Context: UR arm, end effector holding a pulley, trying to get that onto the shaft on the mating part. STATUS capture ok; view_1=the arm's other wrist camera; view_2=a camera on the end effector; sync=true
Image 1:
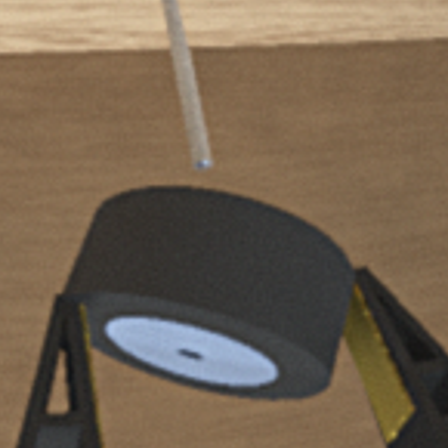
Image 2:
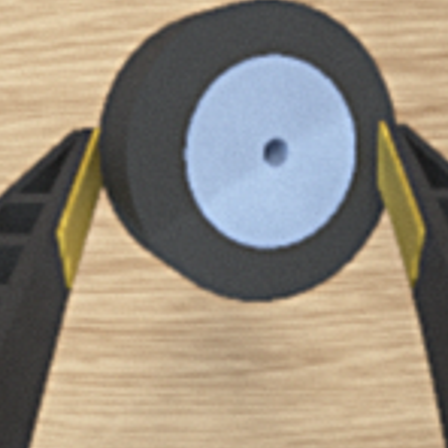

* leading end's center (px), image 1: (222, 254)
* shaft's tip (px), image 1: (203, 168)
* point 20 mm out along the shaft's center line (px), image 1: (220, 268)
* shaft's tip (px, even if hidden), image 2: (224, 115)
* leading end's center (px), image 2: (226, 143)
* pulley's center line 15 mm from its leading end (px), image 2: (265, 150)
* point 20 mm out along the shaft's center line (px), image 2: (222, 122)
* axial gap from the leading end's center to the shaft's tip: 18.7 mm
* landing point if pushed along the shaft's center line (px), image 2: (227, 134)
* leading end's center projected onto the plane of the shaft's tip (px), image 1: (205, 159)

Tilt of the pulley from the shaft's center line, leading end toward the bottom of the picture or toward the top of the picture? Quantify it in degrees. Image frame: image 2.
down, 2 degrees

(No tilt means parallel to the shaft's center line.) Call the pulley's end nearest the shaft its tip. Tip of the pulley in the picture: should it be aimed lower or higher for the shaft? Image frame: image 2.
higher

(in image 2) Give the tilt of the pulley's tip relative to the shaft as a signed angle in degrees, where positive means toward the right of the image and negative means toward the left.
-25°

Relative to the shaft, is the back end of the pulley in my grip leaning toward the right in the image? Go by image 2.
Yes

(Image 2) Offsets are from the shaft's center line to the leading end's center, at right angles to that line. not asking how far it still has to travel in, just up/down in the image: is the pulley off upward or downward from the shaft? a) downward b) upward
a

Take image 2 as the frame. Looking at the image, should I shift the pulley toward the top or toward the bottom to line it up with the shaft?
Shift it toward the top of the image.
